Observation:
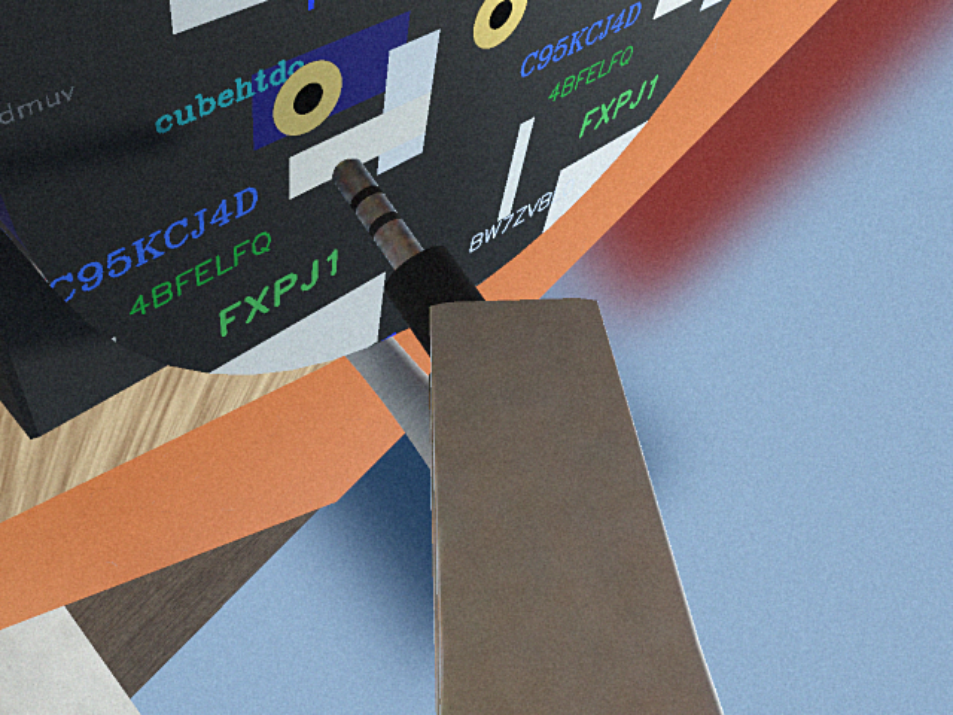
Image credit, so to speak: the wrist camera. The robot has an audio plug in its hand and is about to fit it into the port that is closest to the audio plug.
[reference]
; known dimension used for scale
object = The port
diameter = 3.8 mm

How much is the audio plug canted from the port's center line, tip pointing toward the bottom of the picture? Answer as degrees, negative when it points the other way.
-11

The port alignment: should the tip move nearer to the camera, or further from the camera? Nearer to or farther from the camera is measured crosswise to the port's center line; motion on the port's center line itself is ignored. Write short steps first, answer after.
Tip at (343, 167), port at (307, 98)
Gap along the axis ≈ 7.8 mm
Pushed straight in, it lands at (296, 124)
Its miss has a component of 8.5 px further from the camera
Scale that way ≈ 6.06 px/mm
Offset = 8.5 / 6.06 = 1.4 mm
=> Nearer

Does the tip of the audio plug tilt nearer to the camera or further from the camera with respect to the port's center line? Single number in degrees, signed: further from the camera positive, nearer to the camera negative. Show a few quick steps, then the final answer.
Tip at (343, 167)
10 mm back along its center line: (395, 240)
If it were straight, that would be at (408, 225)
The difference has a component of 2.8 px further from the camera
At about 4.9 px/mm, that's 2.8 / 4.9 = 0.6 mm
Its tail end leans asin(0.6 / 10) = 3° that way, so its tip points nearer to the camera
=> -3

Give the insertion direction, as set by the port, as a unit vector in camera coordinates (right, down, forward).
[-0.68, -0.64, 0.35]

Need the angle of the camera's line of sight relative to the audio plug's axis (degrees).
61

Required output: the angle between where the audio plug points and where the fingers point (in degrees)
31

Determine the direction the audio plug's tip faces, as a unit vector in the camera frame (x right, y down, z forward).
[-0.55, -0.79, 0.28]

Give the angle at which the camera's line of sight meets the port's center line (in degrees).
52

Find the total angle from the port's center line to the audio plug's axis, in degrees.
12
